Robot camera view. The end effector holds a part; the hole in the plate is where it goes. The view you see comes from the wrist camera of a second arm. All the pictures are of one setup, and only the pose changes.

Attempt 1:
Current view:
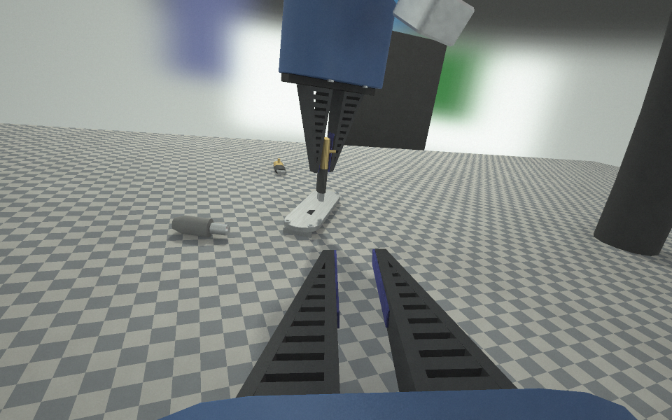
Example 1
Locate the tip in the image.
(320, 199)
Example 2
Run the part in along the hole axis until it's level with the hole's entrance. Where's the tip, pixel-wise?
(318, 215)
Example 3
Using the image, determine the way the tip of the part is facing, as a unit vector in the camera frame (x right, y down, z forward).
[-0.10, 0.93, 0.35]

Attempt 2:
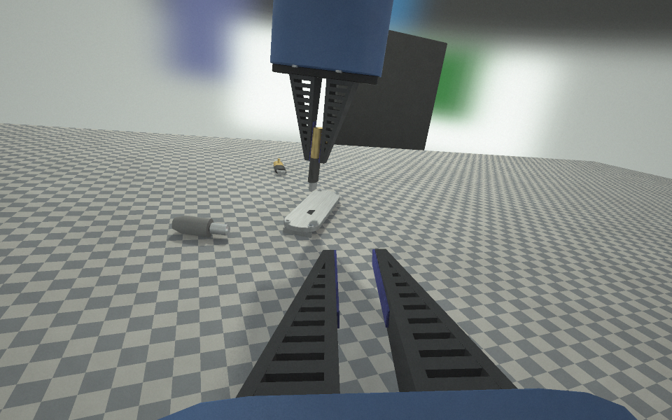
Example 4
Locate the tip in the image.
(312, 189)
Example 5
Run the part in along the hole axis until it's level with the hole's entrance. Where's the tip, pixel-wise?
(309, 213)
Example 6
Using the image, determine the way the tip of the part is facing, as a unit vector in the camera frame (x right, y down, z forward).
[-0.12, 0.93, 0.34]

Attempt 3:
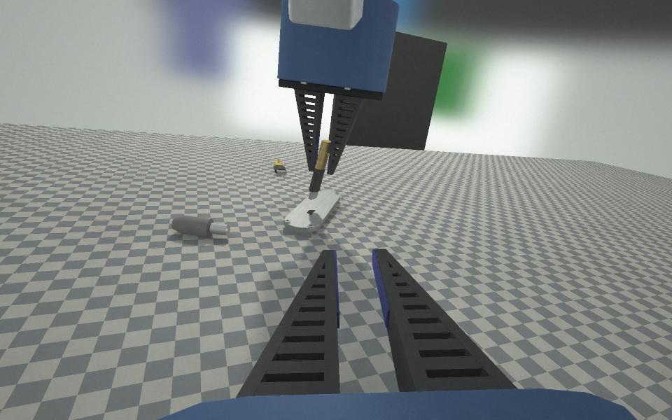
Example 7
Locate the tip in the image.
(311, 198)
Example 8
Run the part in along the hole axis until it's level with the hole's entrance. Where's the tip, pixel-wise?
(310, 210)
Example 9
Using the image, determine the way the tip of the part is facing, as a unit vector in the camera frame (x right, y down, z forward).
[-0.27, 0.90, 0.34]

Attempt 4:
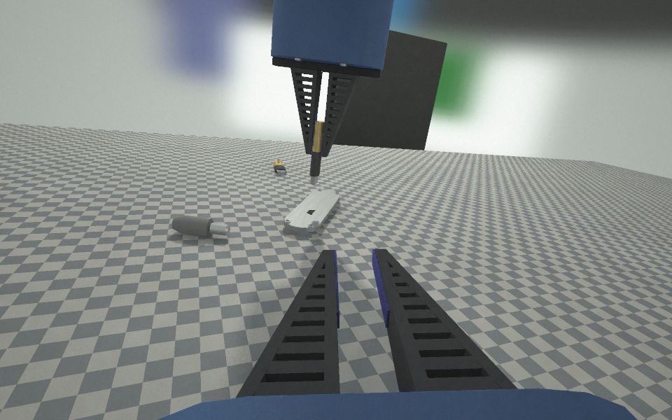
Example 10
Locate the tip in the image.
(313, 183)
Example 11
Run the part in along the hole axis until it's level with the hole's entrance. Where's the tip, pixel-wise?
(310, 211)
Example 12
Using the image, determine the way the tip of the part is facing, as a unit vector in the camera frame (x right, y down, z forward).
[-0.12, 0.93, 0.34]

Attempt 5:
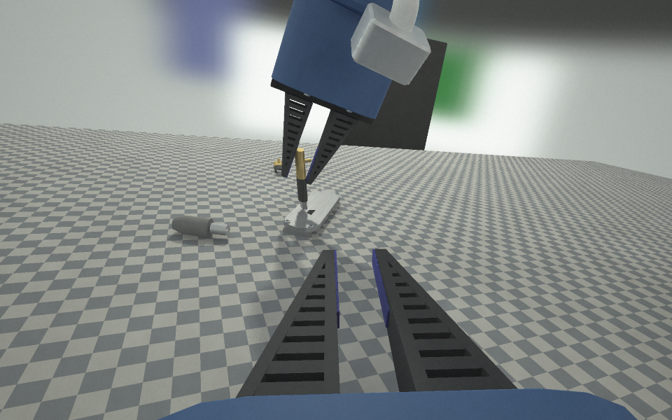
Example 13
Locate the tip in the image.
(303, 207)
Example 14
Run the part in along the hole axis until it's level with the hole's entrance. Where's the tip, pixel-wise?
(303, 210)
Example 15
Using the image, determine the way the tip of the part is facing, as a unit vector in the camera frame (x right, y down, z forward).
[0.03, 0.91, 0.42]

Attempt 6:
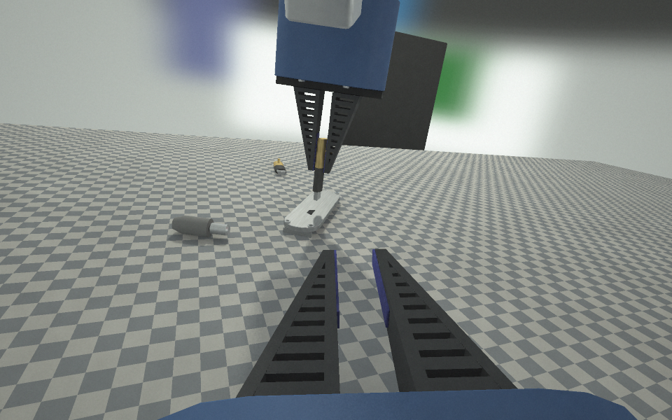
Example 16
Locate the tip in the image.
(316, 199)
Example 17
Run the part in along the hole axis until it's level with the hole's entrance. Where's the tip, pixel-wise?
(315, 212)
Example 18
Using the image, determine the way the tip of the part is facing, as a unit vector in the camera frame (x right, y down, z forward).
[-0.12, 0.95, 0.30]

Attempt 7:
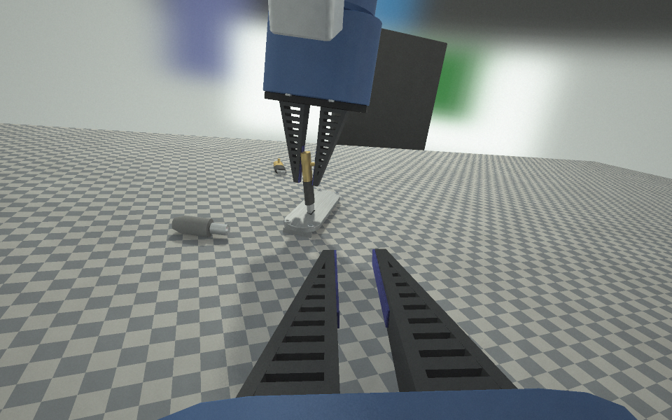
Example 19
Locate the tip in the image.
(310, 211)
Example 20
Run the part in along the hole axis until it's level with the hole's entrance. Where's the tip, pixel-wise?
(310, 212)
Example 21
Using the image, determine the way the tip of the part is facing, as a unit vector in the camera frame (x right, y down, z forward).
[0.06, 0.94, 0.33]

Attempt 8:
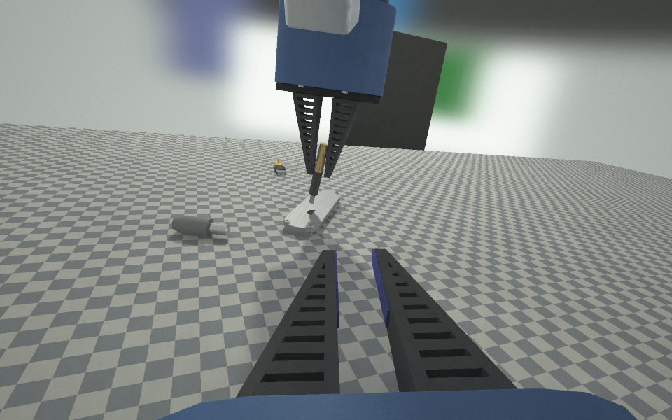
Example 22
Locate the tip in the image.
(311, 201)
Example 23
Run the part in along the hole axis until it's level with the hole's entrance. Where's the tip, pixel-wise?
(310, 210)
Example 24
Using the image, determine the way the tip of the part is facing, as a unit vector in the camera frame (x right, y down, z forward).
[-0.24, 0.93, 0.29]
